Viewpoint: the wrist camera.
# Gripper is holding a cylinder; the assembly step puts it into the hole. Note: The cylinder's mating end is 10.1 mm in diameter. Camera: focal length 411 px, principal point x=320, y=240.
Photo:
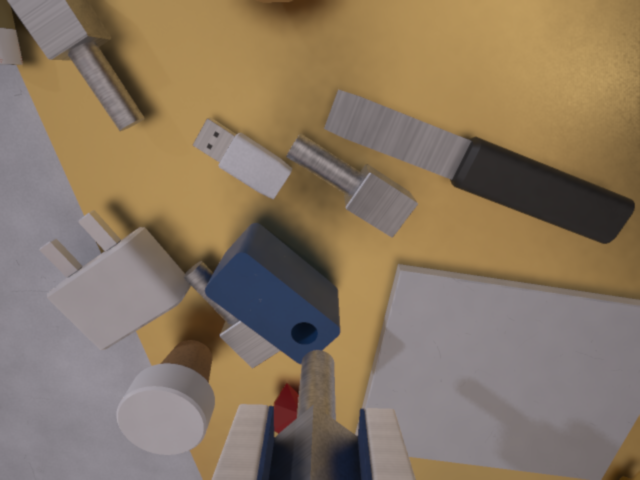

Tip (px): x=318, y=363
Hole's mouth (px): x=304, y=333
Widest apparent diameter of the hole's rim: 27 px
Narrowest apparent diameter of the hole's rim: 23 px
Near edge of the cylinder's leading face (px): x=318, y=350
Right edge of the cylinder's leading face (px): x=334, y=364
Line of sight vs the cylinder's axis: 39°
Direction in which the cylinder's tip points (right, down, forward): [0.01, -0.38, 0.93]
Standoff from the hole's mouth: 28.8 mm
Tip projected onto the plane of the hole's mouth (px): x=319, y=312
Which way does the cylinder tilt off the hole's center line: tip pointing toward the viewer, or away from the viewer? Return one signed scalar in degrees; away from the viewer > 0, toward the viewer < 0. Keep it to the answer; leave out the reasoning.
0
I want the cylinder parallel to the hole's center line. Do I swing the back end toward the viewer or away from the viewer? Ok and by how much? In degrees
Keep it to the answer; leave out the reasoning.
0°
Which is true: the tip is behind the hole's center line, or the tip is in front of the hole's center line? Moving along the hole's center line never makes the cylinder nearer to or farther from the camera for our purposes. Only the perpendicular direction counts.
In front
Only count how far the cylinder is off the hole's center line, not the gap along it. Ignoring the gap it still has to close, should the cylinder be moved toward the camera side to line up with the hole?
No
